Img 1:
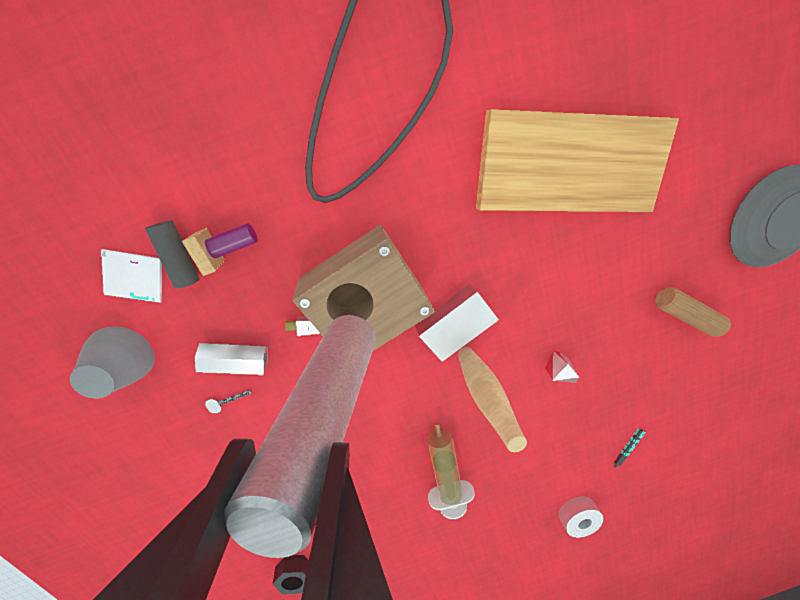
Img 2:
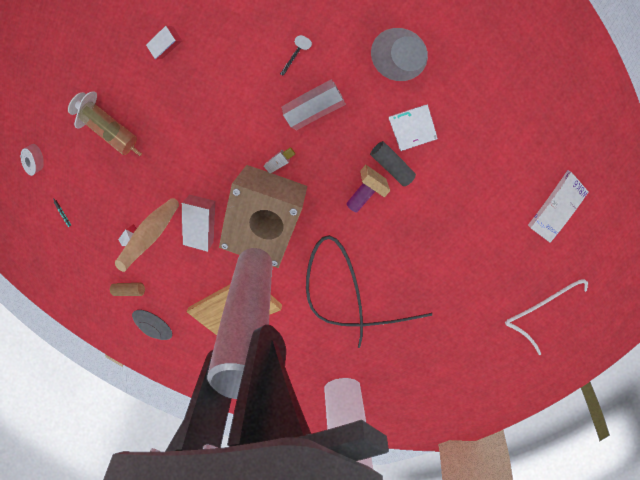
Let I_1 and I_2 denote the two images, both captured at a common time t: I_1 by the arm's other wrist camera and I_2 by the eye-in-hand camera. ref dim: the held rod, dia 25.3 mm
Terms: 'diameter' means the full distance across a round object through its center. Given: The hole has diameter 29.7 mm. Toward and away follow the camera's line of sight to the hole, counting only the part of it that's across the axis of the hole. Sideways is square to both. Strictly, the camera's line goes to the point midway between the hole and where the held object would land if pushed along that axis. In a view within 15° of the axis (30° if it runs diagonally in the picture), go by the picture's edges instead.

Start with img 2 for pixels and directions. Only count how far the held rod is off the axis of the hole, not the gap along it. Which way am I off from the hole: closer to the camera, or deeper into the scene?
Deeper into the scene.
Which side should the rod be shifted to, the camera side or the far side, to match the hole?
The camera side, 1.6 mm.
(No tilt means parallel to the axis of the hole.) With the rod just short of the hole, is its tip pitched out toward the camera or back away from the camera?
Back away from the camera
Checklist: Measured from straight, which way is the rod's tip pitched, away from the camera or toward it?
The tip is pitched 14° away from the camera.
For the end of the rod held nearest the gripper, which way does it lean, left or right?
right
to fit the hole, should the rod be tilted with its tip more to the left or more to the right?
right
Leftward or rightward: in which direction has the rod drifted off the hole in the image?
Rightward
